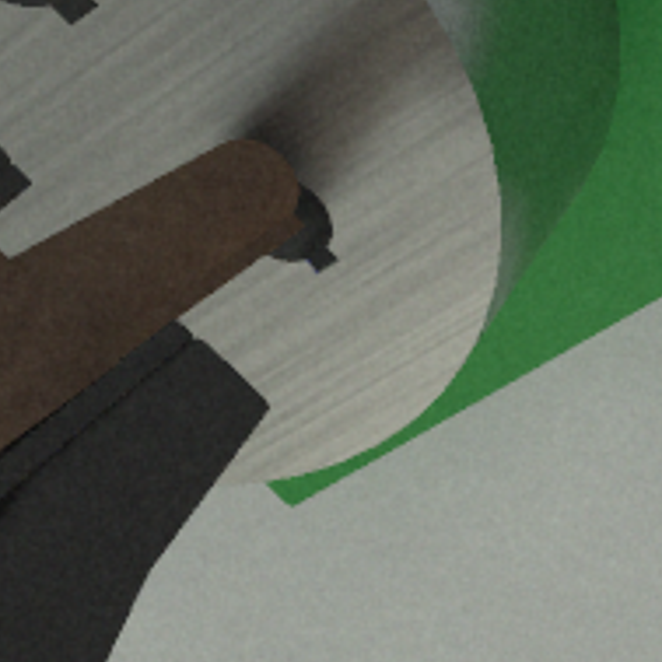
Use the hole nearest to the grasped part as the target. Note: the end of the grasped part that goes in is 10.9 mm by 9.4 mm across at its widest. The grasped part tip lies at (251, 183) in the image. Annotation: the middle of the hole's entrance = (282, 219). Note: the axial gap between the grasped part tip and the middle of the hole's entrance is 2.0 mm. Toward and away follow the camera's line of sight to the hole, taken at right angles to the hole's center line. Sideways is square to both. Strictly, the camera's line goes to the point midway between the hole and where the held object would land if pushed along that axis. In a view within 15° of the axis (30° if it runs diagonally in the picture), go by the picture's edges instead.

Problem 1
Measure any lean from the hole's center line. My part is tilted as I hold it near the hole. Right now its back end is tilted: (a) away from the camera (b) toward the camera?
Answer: b

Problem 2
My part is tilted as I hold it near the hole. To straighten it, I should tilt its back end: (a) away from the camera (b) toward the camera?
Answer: a

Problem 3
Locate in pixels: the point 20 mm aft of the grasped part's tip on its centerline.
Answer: (156, 242)

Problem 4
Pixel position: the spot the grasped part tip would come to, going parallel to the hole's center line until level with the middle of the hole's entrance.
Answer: (261, 175)
